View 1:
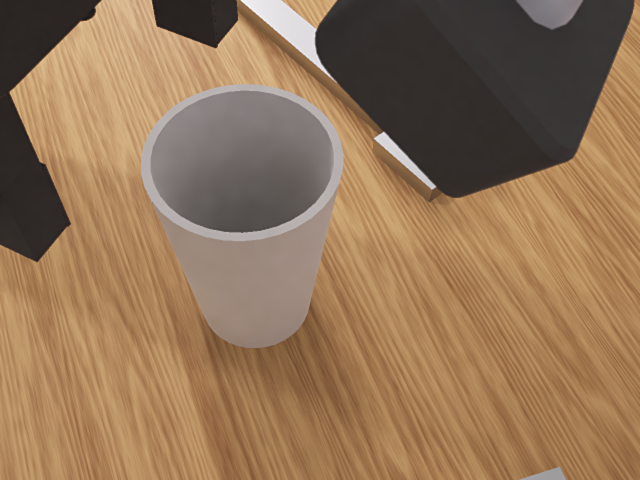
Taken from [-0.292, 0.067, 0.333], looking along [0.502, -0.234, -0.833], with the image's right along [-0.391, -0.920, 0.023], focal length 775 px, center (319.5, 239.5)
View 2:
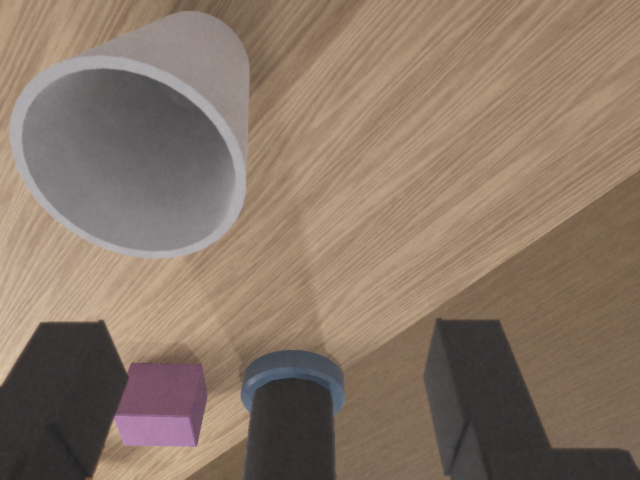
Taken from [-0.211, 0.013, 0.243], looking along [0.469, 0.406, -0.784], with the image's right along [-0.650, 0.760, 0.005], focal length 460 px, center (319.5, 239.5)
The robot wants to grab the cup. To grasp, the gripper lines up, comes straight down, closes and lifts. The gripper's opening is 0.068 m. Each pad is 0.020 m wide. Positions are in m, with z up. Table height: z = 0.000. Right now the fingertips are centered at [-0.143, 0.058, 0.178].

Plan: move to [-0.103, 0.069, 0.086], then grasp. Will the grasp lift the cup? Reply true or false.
false

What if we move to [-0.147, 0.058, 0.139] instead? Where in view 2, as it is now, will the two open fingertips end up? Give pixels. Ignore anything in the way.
[171, 229] and [413, 228]

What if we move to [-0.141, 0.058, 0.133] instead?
[165, 231] and [393, 230]

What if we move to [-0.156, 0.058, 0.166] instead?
[162, 276] and [462, 275]

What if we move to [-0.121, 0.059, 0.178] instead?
[80, 395] and [361, 394]
